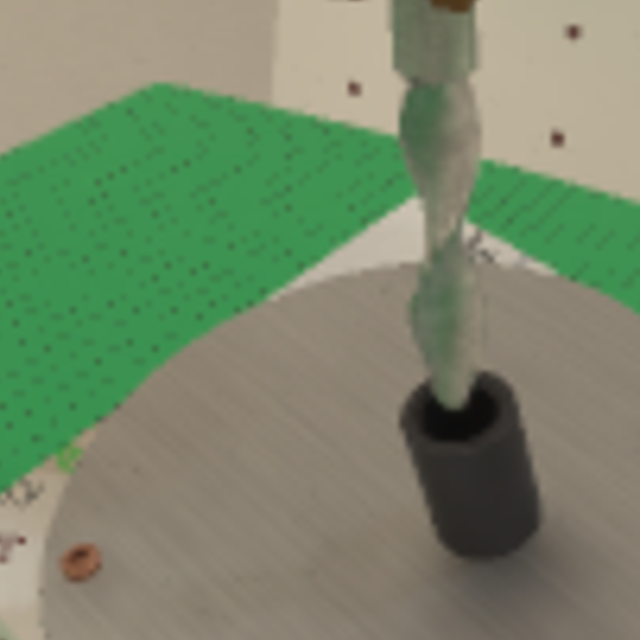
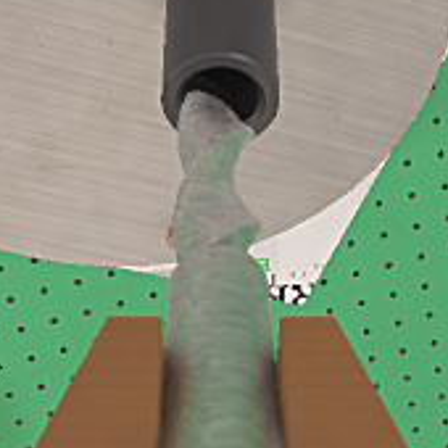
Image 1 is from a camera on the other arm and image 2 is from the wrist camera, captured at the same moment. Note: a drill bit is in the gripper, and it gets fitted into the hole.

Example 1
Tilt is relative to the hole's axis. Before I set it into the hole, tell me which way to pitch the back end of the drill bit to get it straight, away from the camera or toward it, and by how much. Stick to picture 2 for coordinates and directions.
Away from the camera by 18°
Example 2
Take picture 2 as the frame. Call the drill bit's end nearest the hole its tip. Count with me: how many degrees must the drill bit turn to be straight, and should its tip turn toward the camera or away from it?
18 degrees, toward the camera.
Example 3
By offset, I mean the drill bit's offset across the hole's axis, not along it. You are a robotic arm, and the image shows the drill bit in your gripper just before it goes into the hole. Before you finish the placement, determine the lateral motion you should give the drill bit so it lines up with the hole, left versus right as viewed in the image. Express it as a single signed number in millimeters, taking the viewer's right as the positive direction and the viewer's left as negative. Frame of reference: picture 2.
+0.7 mm
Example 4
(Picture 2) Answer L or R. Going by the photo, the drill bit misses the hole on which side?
L
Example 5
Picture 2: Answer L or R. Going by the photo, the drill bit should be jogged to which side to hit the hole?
R
